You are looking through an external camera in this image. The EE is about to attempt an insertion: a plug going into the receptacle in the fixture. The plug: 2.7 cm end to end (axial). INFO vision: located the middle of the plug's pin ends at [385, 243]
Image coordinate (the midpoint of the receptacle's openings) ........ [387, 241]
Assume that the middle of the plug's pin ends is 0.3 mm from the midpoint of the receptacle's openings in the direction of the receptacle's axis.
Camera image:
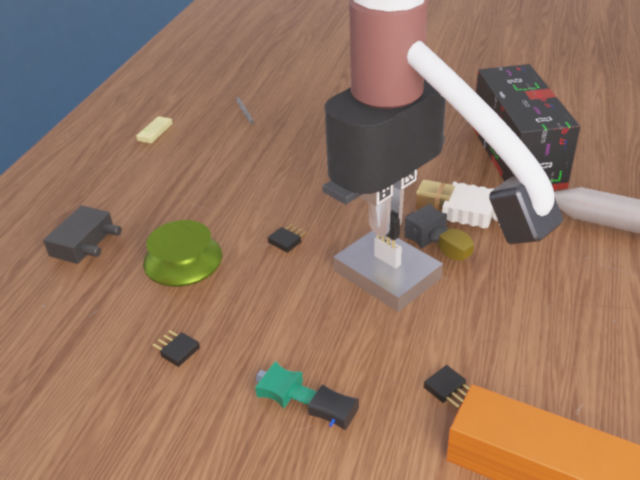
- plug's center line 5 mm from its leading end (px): [385, 237]
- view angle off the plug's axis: 50 degrees
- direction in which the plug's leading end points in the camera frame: [0.04, 0.77, 0.64]
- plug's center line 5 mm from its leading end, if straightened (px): [385, 237]
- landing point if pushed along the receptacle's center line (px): [385, 243]
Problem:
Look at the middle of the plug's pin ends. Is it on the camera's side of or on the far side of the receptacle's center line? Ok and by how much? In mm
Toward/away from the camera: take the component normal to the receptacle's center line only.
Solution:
2 mm to the camera's side
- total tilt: 1 degree
